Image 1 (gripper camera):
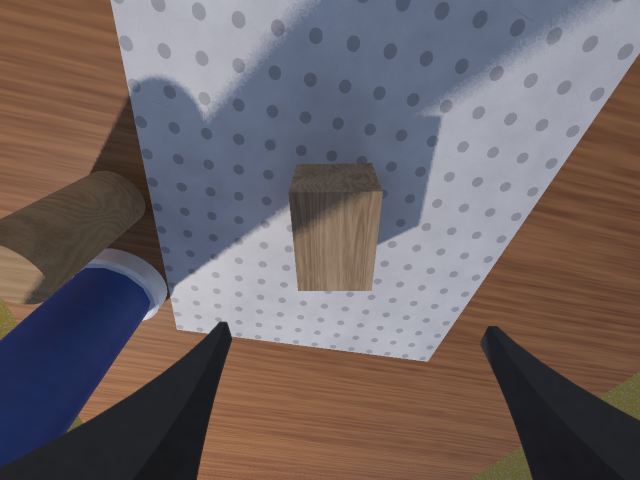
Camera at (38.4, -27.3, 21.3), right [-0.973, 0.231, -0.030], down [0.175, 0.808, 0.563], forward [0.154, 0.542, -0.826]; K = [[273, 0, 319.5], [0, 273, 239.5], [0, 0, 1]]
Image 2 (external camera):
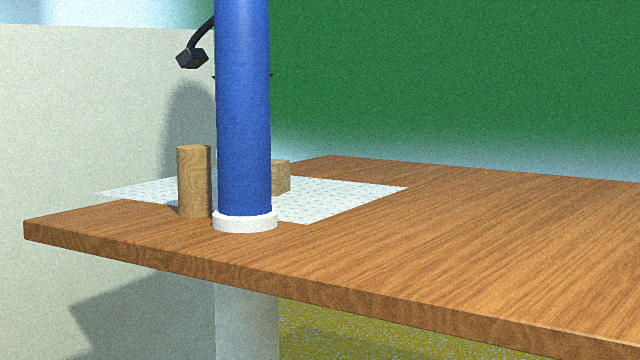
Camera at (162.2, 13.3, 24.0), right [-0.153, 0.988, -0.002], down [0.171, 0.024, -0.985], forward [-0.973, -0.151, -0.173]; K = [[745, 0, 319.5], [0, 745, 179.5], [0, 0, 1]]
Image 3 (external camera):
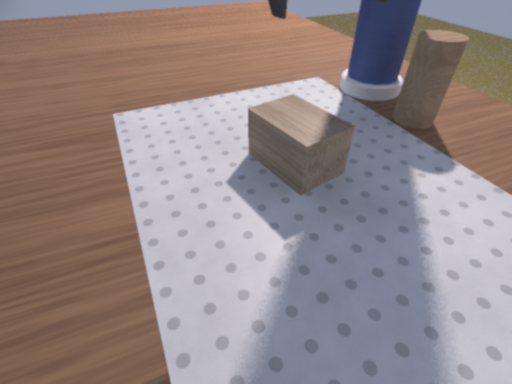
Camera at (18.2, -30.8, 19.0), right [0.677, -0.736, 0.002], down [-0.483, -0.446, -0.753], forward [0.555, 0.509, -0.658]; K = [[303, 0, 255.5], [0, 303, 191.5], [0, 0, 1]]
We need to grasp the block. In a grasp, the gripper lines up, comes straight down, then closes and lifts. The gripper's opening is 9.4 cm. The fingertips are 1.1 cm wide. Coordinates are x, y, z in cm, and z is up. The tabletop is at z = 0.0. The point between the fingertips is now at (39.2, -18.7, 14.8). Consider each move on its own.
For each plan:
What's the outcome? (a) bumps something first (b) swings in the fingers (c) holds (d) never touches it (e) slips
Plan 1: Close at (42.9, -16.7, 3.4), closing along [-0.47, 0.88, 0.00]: a
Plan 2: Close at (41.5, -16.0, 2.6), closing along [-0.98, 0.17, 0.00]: c
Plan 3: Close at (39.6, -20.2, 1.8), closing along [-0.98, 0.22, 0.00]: c
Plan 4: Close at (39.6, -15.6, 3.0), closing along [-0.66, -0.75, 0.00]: a
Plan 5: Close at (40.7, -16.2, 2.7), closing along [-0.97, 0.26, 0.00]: c
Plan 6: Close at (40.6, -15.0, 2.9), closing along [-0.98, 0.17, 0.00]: c
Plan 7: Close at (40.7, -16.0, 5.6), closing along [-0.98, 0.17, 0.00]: d
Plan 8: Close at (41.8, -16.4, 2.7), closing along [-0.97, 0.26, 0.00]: c
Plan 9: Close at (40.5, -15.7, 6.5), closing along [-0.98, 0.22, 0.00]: d
